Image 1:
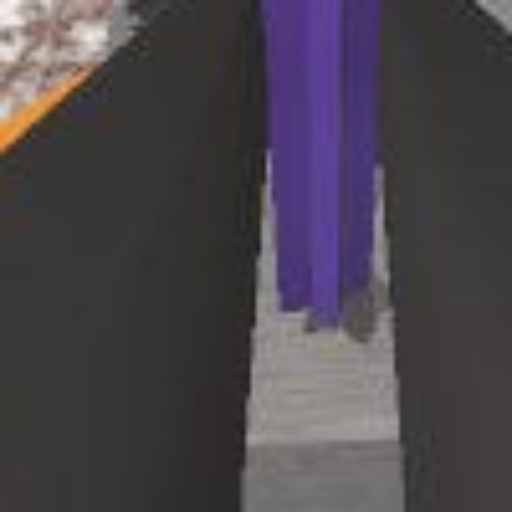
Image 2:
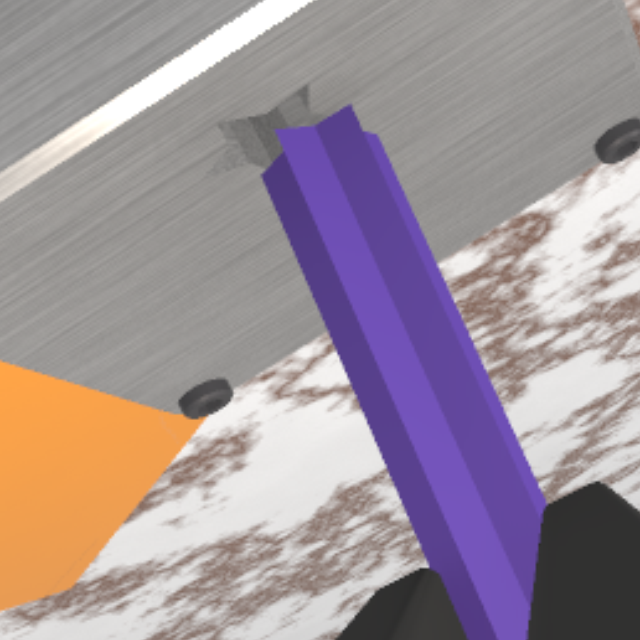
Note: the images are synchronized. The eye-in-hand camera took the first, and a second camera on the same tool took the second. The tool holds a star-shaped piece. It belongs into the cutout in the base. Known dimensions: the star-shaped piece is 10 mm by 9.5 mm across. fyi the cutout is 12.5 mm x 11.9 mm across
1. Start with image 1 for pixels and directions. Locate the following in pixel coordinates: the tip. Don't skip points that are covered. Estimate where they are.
(320, 284)
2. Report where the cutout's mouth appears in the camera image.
(350, 297)
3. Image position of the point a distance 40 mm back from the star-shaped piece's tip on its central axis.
(319, 63)
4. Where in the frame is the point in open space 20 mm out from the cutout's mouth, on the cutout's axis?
(337, 190)
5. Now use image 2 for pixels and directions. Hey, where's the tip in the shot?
(317, 144)
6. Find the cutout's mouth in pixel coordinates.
(270, 136)
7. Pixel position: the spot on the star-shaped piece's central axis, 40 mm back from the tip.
(520, 600)
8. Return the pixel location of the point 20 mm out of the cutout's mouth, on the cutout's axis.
(387, 346)
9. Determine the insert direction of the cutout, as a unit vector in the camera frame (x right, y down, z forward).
[-0.49, -0.85, 0.19]
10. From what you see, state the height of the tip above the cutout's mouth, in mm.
2.7 mm
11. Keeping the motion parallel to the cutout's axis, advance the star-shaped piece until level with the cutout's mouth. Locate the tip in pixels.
(302, 116)
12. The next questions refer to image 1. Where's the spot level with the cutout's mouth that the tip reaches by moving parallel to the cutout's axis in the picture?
(322, 297)
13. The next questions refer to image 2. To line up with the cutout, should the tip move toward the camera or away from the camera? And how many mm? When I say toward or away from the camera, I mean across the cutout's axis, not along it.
Away, 0.4 mm
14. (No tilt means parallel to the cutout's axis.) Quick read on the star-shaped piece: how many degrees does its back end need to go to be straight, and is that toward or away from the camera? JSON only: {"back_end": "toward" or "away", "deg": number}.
{"back_end": "away", "deg": 3.5}
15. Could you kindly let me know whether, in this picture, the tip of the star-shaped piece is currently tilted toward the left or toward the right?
The tip is tilted toward the right.
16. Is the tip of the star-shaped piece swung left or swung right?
It's swung right.
